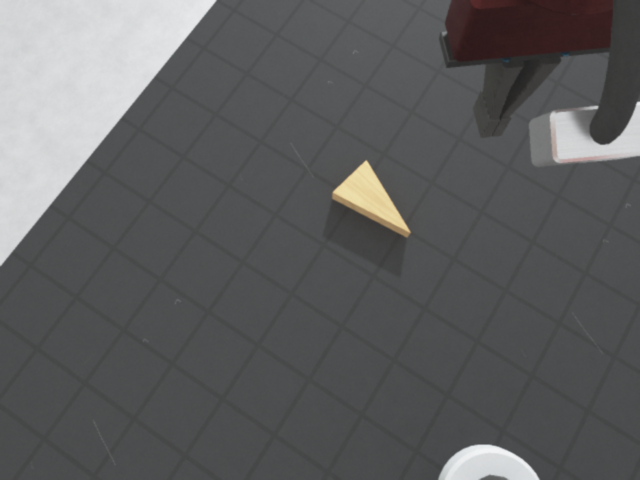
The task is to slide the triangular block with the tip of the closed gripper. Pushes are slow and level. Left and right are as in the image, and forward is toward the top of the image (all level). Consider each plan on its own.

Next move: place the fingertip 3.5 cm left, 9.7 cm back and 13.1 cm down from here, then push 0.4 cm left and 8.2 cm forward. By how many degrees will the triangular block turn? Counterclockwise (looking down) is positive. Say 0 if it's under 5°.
50

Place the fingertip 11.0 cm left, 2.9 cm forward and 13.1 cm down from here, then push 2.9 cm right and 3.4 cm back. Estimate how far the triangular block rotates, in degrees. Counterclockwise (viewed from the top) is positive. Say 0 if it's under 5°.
0

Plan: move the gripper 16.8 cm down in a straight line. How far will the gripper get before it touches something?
About 14.2 cm

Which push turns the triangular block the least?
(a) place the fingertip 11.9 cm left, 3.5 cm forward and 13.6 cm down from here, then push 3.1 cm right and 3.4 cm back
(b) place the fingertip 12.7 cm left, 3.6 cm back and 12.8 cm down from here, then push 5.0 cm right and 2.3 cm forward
(a)

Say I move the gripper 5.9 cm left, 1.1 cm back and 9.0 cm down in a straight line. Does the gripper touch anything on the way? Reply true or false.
false

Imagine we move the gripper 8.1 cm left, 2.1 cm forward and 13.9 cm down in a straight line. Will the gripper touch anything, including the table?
Yes

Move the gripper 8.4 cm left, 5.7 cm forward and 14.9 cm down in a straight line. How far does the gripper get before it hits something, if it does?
About 17.1 cm
